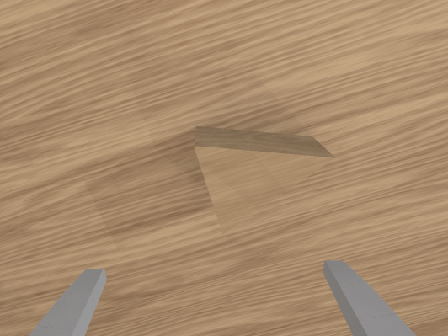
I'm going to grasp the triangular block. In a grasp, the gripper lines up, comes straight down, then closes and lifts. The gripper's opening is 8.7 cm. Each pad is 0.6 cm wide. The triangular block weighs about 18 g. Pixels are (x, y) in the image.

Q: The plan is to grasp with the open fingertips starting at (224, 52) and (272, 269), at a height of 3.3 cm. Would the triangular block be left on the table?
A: Yes
